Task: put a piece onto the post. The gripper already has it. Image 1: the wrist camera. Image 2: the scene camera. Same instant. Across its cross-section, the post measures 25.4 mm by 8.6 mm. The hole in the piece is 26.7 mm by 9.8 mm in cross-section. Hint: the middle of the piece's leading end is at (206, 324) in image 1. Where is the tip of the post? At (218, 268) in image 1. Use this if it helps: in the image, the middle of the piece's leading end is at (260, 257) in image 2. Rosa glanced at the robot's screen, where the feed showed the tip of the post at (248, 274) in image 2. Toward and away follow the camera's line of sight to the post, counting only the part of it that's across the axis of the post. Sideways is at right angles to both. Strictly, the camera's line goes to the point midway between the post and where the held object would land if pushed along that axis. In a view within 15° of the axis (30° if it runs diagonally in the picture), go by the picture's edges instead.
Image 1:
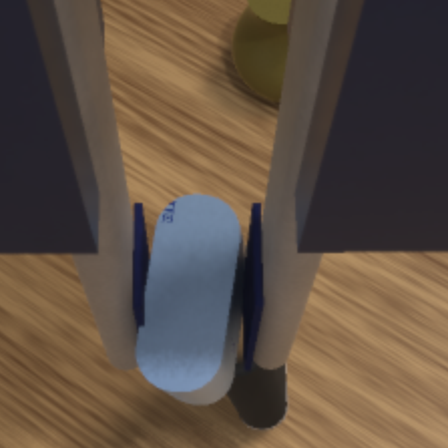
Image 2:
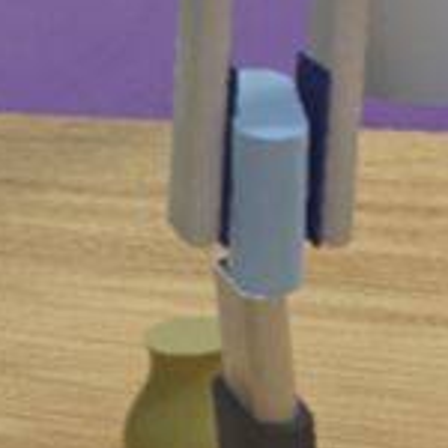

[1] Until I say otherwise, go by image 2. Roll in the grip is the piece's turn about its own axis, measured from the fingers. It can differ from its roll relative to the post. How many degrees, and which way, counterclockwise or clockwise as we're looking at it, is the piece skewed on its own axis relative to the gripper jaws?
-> 9.2 degrees clockwise
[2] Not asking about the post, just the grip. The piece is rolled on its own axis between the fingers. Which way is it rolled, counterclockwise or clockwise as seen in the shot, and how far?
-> Clockwise, 9.2°
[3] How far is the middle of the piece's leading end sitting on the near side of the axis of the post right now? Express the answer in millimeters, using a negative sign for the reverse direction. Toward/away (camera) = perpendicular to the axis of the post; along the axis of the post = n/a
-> +14
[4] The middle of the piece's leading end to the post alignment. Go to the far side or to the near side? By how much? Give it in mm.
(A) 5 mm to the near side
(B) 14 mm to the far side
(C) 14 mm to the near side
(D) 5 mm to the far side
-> B
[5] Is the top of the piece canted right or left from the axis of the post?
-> right
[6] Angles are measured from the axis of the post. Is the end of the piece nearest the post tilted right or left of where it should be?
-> left
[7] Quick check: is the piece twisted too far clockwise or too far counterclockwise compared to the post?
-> clockwise
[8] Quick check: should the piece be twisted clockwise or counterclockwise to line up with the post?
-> counterclockwise
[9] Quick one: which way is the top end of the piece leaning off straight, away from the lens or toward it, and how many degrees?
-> Toward the lens, 7.6°
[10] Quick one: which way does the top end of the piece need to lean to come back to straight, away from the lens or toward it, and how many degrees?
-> Away from the lens, 7.6°
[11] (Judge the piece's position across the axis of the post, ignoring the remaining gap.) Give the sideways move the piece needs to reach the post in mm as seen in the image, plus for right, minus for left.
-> -3 mm
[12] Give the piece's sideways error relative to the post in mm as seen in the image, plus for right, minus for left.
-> +3 mm
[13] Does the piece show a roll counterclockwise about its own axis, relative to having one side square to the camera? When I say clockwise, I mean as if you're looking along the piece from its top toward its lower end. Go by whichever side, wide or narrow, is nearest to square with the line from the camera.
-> yes
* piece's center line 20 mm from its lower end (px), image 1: (195, 305)
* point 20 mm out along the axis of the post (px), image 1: (201, 226)
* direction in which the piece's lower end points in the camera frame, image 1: [0.08, 0.12, 0.99]
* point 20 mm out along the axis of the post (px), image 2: (238, 174)
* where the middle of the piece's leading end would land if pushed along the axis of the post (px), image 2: (265, 300)
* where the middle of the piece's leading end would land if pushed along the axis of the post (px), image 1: (213, 337)
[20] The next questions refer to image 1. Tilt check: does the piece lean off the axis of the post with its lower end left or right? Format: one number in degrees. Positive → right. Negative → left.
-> -0.3
